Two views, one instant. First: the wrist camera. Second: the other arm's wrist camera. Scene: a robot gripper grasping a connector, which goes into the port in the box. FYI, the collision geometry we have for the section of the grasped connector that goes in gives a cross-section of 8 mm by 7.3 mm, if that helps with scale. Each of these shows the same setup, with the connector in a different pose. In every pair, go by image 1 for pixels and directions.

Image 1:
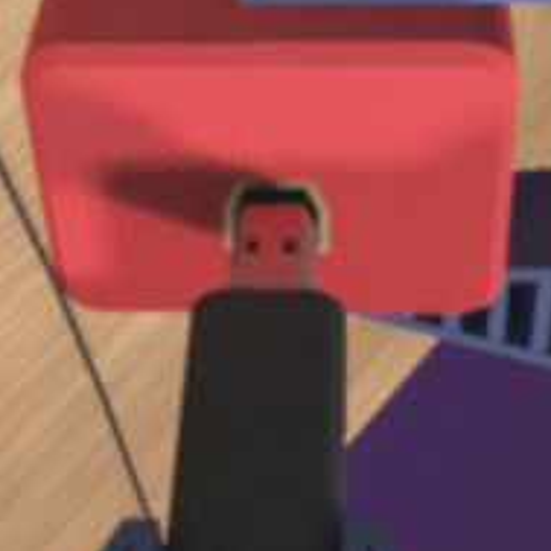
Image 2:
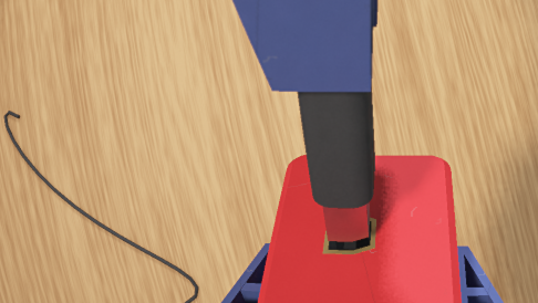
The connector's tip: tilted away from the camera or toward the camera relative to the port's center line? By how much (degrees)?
0°
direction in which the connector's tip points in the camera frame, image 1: [0.02, -0.62, 0.79]

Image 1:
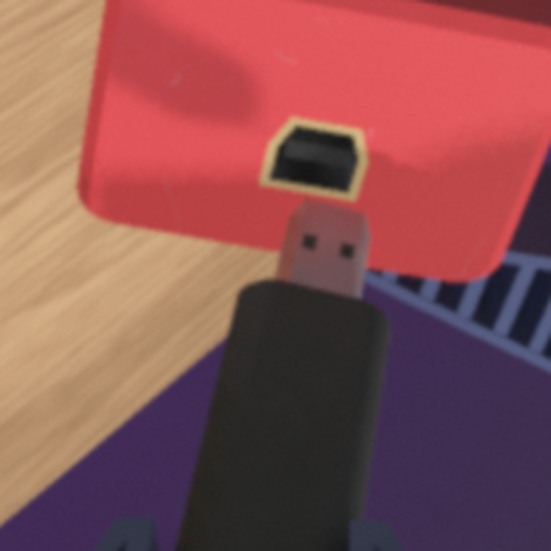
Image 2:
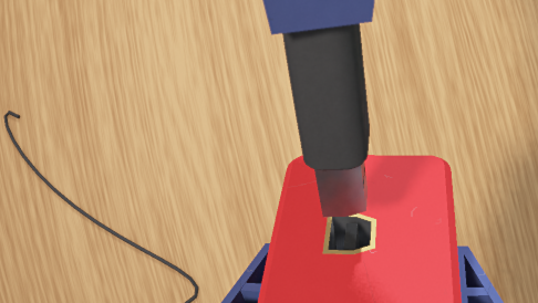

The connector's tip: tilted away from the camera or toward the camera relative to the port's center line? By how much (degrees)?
toward, 2°
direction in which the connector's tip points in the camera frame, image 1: [0.14, -0.62, 0.77]

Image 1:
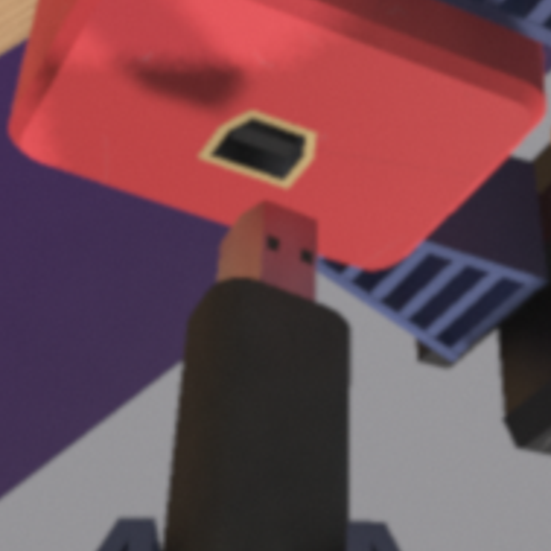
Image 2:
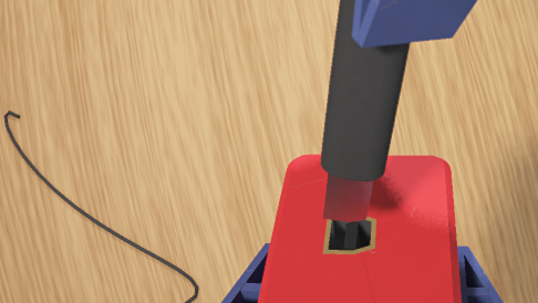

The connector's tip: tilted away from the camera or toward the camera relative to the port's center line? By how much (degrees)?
away, 11°
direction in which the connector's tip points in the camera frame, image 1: [0.02, -0.62, 0.79]
